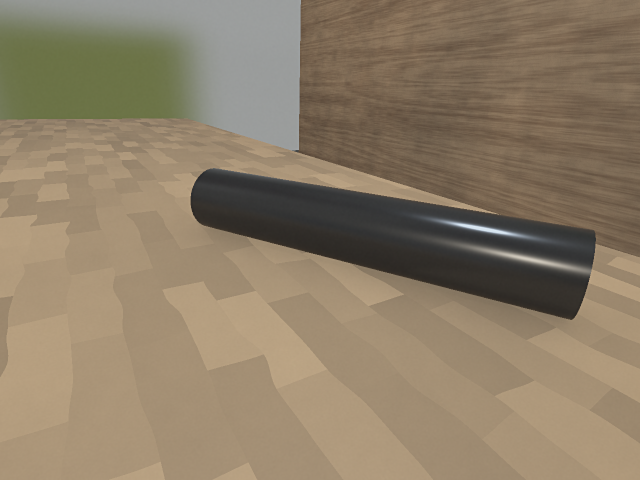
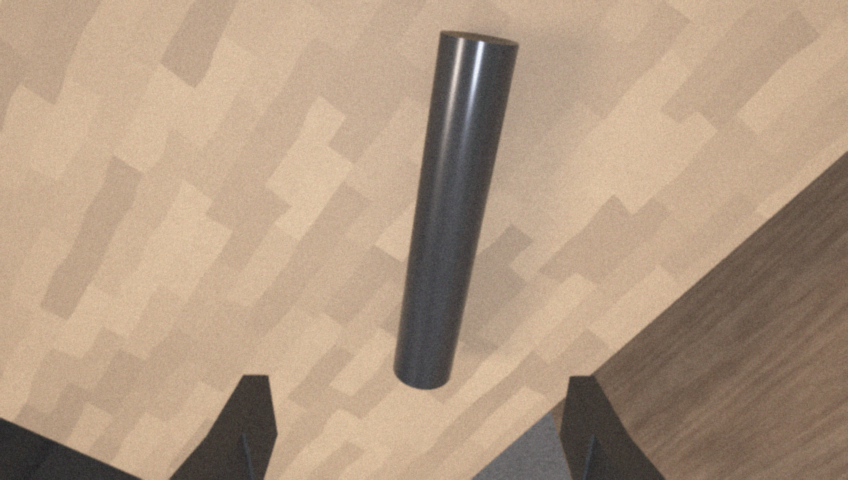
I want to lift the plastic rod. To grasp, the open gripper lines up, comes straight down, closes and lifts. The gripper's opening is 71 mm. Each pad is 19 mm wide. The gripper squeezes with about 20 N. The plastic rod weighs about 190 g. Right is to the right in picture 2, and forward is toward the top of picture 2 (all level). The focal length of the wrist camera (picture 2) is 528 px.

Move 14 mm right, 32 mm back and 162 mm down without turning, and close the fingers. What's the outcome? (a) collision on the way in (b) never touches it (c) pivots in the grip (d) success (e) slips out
d

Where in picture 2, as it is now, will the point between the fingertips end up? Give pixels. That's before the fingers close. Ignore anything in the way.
[446, 232]

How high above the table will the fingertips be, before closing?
18 mm

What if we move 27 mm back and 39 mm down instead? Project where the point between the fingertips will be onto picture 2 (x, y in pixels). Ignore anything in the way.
[419, 381]

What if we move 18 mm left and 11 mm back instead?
[348, 439]

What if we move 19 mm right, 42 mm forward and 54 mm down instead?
[483, 169]

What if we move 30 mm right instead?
[540, 405]

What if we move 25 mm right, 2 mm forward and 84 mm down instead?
[484, 242]

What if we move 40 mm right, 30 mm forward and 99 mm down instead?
[524, 160]

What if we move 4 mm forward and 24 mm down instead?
[419, 332]
